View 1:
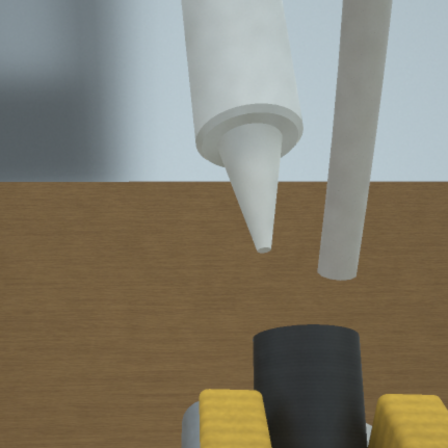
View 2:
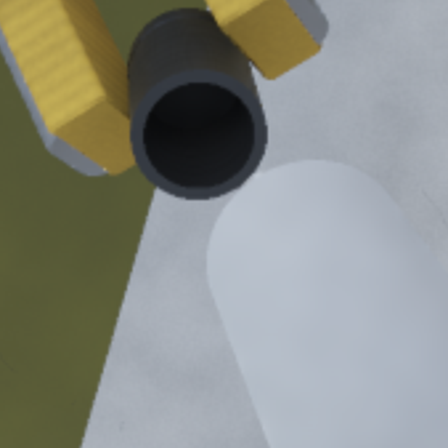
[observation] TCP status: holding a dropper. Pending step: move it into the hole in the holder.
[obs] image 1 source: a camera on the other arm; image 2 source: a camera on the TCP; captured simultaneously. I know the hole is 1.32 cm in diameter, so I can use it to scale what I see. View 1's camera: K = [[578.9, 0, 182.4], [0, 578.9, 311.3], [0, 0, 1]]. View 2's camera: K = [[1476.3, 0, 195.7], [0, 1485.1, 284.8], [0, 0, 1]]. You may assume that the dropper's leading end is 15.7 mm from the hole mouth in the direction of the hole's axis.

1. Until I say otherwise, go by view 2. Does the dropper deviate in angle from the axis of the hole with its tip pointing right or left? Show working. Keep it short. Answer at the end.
Tip at [264, 179]
50 mm back along its center line: [384, 398]
If it were straight, that would be at [326, 420]
The difference has a component of 62.0 px right
At about 13.01 px/mm, that's 62.0 / 13.01 = 4.8 mm
Its back end leans asin(4.8 / 50) = 6° that way, so its tip points left
Answer: left

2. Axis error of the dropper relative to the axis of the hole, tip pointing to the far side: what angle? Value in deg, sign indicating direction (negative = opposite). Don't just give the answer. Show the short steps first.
If it were straight, the dropper would be seen about 22° from end-on
It's seen about 22° from end-on
Its back end leans 22 - 22 = 0°
Answer: 0
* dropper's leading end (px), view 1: [264, 250]
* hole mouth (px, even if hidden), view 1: [305, 338]
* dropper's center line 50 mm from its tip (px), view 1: [232, 12]
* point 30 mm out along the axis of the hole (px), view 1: [297, 166]
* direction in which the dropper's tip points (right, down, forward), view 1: [0.08, 0.95, -0.30]
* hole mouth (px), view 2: [199, 136]
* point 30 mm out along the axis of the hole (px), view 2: [216, 241]
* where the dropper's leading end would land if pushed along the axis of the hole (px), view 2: [251, 129]
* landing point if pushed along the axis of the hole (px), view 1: [266, 341]

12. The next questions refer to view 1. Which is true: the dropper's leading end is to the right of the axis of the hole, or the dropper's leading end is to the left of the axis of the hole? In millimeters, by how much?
left, 6.0 mm

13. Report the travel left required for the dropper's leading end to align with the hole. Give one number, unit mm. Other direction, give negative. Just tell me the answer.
-6.0
